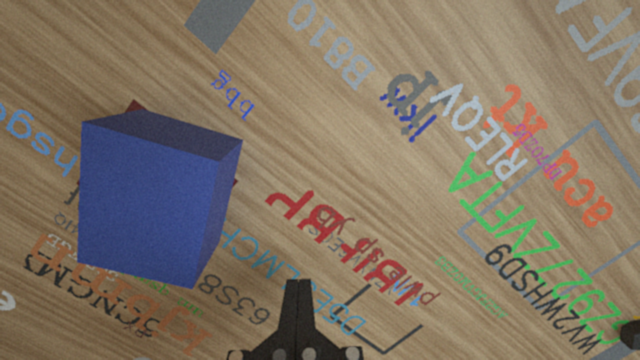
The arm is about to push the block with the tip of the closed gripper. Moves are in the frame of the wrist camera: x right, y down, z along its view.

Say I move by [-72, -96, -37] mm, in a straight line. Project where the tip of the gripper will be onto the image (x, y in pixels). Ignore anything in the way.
[78, 48]

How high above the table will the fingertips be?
24 mm

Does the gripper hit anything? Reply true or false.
true

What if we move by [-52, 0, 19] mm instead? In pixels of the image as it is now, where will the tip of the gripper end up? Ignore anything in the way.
[205, 278]

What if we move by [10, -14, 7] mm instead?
[320, 258]

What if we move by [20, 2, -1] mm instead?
[342, 297]

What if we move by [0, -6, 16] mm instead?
[302, 269]
